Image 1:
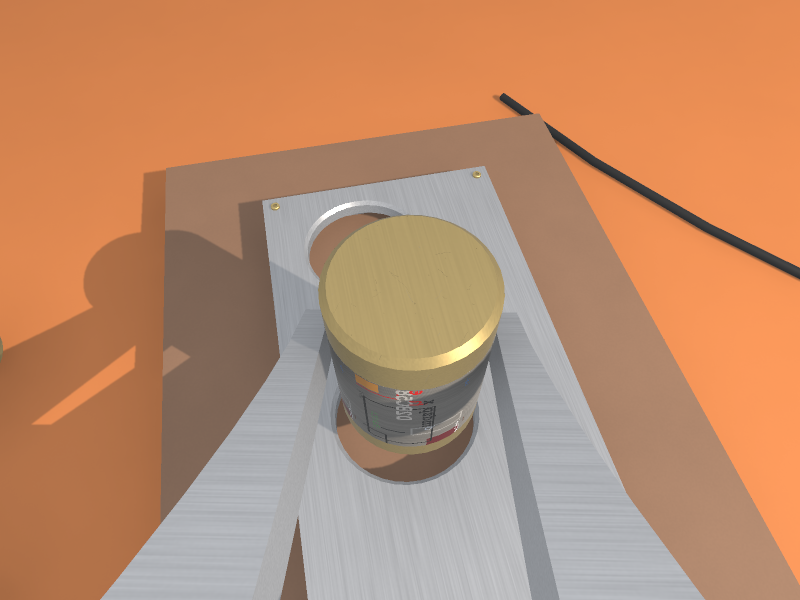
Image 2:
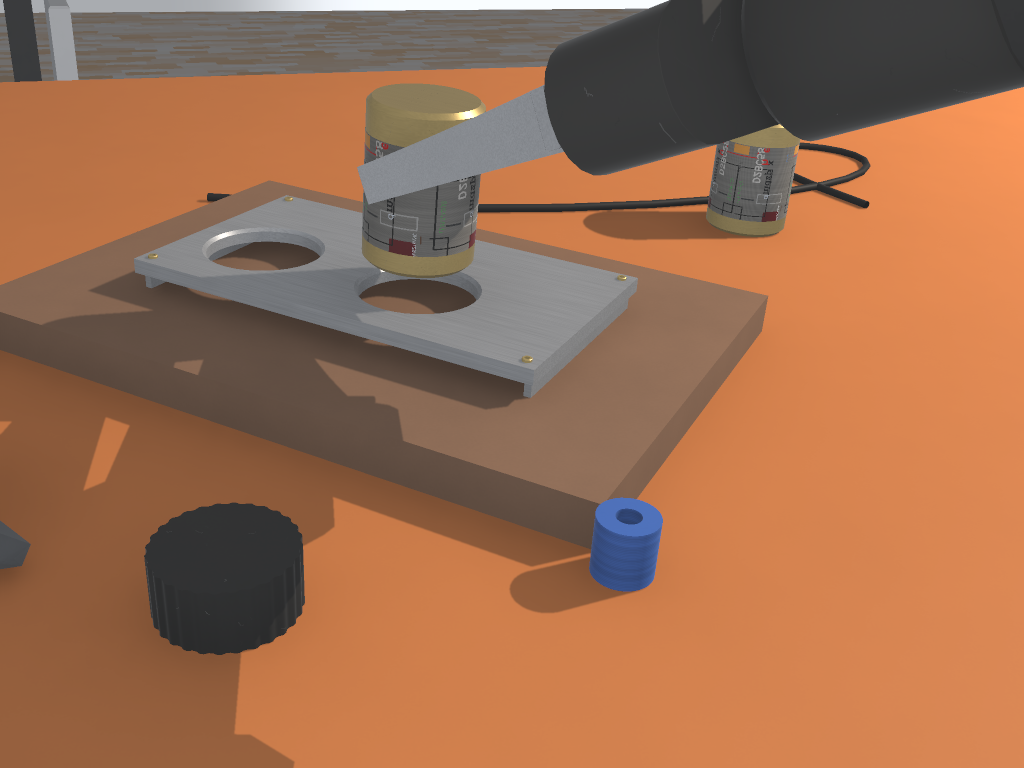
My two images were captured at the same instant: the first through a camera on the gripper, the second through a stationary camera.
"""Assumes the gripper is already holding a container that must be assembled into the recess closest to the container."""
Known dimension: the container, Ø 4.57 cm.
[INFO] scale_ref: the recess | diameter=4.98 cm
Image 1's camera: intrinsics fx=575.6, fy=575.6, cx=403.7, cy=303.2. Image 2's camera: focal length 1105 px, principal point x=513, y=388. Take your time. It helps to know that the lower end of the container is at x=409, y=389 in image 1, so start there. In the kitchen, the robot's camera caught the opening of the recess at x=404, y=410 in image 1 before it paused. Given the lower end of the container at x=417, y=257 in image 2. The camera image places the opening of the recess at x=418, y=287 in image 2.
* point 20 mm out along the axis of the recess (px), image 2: x=419, y=242
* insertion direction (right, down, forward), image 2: [-0.06, 0.88, 0.47]
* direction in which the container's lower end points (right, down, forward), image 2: [-0.09, 0.87, 0.49]

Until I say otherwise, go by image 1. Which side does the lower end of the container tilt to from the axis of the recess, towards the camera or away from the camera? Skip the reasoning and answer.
away

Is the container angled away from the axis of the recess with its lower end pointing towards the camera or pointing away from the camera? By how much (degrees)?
away, 2°

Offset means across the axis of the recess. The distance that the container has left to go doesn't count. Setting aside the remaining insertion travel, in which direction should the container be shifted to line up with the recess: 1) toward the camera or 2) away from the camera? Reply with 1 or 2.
1
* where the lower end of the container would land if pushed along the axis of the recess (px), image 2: x=417, y=285
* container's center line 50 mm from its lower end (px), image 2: x=424, y=137
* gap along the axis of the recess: 12.6 mm

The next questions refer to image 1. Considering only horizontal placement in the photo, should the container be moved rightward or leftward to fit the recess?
It should be moved leftward.

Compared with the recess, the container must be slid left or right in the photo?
Left
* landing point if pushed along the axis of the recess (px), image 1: x=409, y=405
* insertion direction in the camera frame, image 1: [0.00, 0.56, 0.83]
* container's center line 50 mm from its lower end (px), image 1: x=410, y=314
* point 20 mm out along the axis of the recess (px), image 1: x=405, y=385
